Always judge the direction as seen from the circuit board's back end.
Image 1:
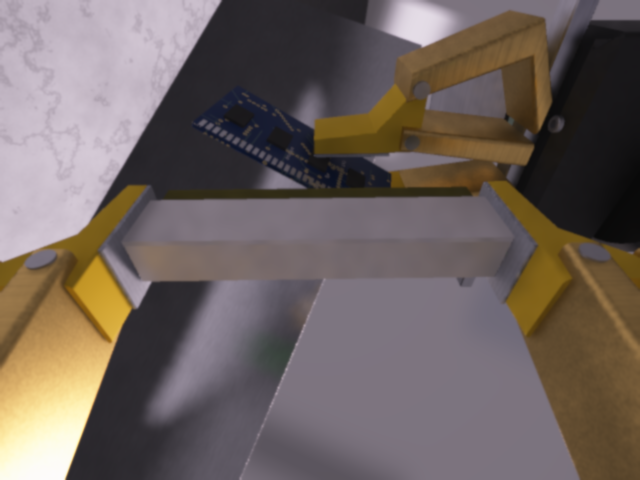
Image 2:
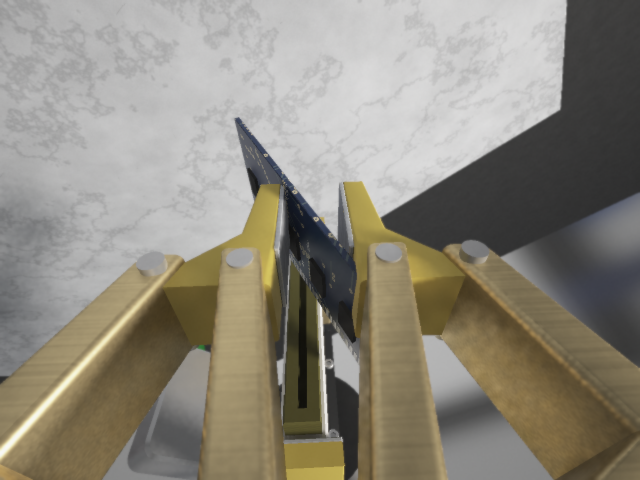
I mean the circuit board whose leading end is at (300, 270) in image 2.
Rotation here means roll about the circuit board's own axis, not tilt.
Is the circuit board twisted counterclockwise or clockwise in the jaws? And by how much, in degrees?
Counterclockwise, 28 degrees
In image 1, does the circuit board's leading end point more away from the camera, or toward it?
Toward
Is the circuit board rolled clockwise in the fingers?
No
